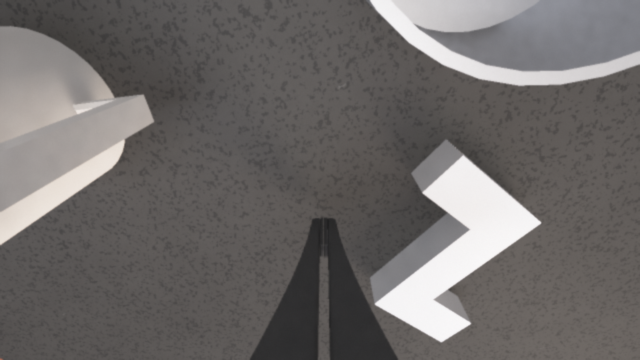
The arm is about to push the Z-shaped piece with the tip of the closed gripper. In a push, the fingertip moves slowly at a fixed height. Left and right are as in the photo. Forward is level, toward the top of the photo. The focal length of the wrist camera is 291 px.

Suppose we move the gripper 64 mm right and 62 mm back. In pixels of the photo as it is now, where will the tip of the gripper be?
[418, 298]

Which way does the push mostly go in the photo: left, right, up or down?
right

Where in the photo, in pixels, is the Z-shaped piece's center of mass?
[443, 254]

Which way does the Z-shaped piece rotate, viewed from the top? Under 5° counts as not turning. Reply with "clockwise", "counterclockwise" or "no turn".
counterclockwise
